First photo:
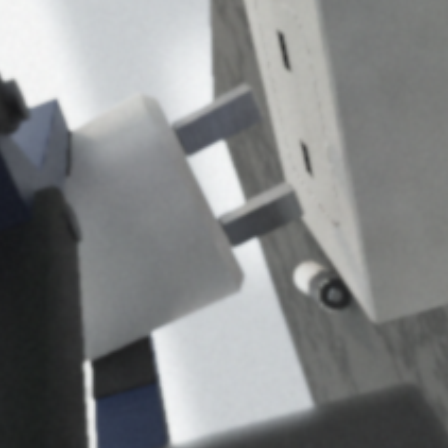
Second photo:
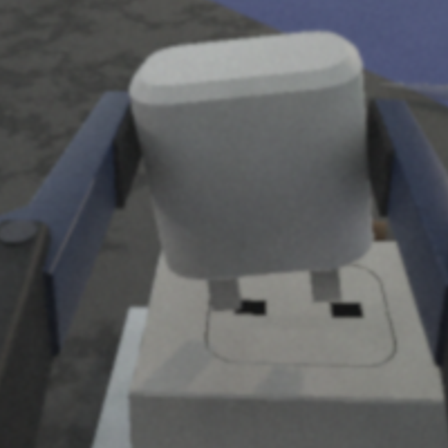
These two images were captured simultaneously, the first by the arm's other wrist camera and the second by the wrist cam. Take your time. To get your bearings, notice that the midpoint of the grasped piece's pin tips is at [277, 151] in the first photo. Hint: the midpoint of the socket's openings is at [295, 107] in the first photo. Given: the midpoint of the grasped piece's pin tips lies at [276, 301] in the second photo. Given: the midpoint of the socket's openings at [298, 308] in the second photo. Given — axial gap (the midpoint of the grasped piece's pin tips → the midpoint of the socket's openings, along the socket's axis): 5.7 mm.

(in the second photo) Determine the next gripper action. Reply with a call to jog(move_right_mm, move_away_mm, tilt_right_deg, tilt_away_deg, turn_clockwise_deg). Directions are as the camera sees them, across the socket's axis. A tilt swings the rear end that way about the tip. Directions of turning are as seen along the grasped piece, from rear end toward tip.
jog(5.0, 4.8, 8, 3, 0)
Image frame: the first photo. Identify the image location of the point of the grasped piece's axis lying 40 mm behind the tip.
[90, 245]
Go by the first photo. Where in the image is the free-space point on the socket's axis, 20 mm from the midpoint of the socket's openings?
[192, 143]
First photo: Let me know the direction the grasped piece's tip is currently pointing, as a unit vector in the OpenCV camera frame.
[0.87, -0.44, -0.21]
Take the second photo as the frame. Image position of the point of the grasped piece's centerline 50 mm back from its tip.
[249, 98]
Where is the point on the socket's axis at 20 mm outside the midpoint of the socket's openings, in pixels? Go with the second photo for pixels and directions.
[303, 235]
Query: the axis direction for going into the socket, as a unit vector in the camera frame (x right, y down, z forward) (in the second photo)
[-0.03, 0.94, 0.35]
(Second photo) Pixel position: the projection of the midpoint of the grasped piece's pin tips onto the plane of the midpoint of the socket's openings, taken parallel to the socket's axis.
[275, 322]
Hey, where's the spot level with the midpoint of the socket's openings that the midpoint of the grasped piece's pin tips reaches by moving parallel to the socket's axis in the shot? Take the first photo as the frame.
[308, 140]
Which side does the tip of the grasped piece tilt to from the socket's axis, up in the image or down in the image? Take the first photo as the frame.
Up
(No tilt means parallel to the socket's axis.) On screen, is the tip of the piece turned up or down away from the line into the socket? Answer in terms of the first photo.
up
